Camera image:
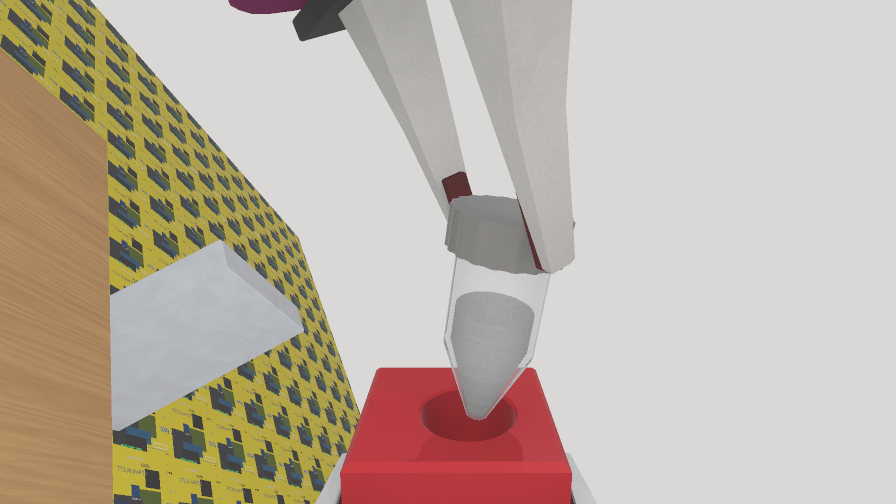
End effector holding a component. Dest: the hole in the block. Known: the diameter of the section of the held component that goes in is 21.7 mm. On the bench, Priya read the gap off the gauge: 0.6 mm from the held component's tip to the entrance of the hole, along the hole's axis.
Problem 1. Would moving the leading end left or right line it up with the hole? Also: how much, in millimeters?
left, 2.2 mm
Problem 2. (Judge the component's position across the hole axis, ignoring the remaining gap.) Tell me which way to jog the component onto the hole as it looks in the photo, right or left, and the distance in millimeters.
Left, 2.2 millimeters
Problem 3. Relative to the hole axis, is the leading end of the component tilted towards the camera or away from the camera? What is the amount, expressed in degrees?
away, 5.9°
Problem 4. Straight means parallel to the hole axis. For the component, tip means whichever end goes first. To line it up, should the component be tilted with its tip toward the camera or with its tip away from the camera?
Tilt it 5.9° with its tip toward the camera.
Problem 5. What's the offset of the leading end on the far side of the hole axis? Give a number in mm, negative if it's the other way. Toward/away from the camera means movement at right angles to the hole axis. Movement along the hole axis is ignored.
-1.9
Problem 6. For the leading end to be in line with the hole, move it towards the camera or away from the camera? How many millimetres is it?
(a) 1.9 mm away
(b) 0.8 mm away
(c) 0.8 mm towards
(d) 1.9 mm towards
a
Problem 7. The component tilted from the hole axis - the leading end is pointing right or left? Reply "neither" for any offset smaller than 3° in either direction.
left
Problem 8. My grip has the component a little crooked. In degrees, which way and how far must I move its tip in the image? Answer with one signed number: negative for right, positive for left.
-7.9°
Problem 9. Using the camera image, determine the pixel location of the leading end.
(476, 412)
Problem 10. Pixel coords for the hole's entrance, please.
(467, 410)
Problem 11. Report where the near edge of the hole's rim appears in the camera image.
(467, 439)
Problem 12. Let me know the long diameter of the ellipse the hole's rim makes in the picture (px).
94 px
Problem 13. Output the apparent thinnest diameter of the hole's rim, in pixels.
52 px
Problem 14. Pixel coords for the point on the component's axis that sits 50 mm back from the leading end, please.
(510, 222)
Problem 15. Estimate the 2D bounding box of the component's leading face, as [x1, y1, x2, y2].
[465, 405, 487, 420]
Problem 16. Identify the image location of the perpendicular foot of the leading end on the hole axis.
(467, 408)
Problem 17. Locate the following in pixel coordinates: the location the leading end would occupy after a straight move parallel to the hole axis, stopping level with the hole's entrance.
(476, 415)
